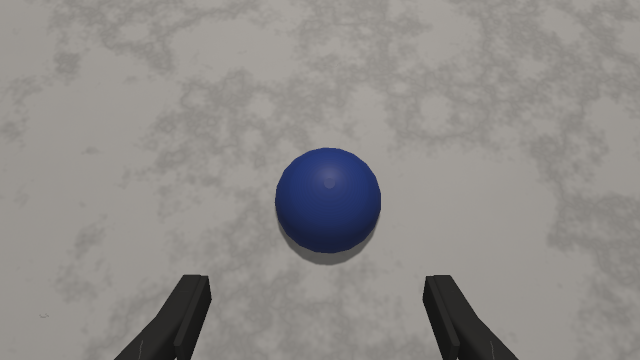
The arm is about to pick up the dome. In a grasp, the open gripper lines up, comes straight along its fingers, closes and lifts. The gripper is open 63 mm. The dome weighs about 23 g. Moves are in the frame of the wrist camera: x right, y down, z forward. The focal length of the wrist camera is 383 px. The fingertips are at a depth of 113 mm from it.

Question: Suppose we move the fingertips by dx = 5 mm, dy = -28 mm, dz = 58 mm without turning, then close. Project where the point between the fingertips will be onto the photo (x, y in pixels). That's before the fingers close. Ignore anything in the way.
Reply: (329, 187)

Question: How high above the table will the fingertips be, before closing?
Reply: 22 mm

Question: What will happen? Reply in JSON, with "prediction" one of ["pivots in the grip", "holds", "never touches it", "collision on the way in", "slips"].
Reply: {"prediction": "slips"}
